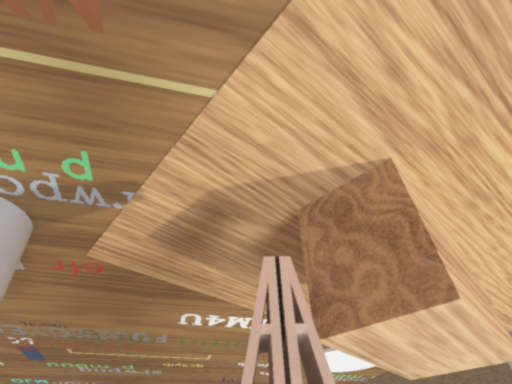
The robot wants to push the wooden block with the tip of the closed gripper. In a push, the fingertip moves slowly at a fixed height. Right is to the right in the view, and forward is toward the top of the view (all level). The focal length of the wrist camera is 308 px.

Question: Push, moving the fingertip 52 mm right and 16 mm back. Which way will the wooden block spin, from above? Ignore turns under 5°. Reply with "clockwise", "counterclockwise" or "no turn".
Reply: clockwise

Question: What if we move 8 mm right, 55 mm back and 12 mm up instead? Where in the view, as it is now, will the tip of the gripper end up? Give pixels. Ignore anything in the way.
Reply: (289, 349)

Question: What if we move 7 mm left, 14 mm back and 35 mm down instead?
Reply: (253, 214)

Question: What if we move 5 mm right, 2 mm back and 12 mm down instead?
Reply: (287, 240)
